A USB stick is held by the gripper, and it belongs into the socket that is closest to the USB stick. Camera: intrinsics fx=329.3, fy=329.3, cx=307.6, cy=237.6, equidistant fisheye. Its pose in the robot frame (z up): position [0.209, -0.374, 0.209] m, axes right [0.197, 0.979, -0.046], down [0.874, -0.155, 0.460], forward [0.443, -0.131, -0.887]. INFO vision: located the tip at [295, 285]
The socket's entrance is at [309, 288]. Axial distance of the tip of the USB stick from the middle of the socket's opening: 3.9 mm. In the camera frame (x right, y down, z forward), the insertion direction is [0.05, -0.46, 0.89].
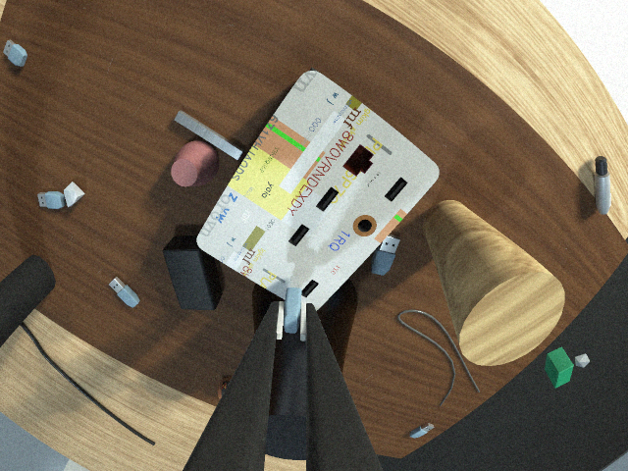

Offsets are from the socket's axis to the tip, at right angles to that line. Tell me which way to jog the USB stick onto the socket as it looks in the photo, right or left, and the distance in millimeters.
Right, 7.6 millimeters
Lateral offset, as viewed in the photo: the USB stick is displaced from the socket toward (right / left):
Left
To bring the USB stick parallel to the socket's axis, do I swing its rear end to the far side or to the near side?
far side
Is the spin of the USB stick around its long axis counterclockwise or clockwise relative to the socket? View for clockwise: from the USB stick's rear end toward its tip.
counterclockwise
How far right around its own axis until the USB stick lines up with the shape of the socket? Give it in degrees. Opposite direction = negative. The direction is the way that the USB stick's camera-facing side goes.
31.5
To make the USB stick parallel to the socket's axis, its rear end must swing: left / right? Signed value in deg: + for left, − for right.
1.1
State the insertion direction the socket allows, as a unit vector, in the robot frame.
[0.00, 0.00, -1.00]
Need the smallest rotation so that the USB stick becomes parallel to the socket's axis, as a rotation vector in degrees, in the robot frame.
[2, 2, 0]
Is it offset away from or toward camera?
Toward
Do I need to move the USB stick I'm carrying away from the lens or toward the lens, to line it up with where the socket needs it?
I need to move it away from the lens.
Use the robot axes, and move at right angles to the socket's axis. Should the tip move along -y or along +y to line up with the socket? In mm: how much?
6.1 mm +y
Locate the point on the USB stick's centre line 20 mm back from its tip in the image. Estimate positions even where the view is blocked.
[292, 308]
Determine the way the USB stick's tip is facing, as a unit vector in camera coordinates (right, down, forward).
[0.02, -0.43, 0.90]
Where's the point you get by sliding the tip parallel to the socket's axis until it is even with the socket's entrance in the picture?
[295, 281]
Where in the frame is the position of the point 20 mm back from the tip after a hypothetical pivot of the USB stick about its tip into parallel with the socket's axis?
[291, 309]
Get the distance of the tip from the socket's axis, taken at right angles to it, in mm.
8.6
